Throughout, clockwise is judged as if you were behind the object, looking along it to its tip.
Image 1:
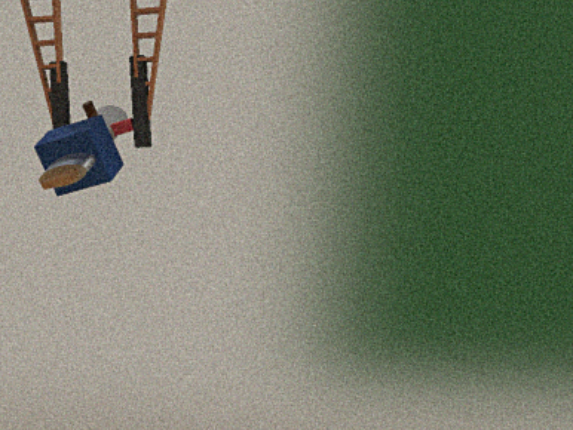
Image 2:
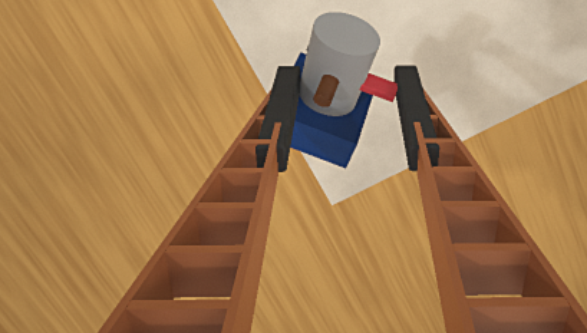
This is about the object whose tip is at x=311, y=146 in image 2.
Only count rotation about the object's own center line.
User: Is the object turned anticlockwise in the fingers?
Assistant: No
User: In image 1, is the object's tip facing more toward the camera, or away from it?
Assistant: Toward
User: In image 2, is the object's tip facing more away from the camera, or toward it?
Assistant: Away
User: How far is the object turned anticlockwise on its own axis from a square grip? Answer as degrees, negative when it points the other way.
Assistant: -17
